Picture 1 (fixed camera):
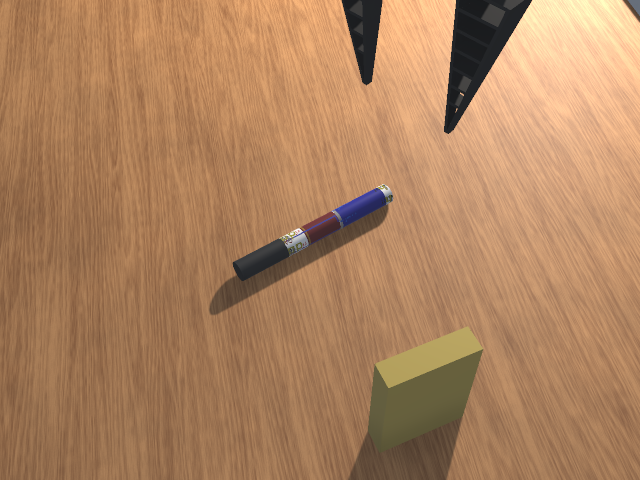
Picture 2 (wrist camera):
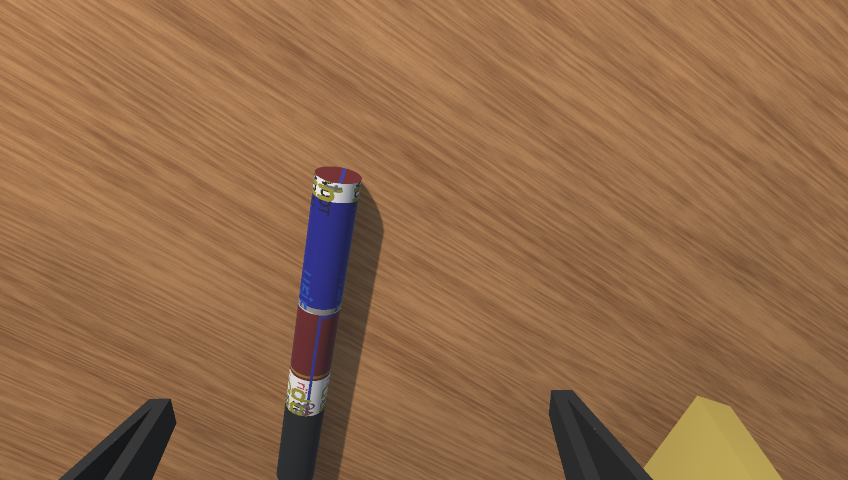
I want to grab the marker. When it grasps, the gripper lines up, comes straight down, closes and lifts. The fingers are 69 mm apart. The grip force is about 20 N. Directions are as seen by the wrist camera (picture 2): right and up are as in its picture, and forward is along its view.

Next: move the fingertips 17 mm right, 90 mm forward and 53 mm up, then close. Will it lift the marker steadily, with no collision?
No.
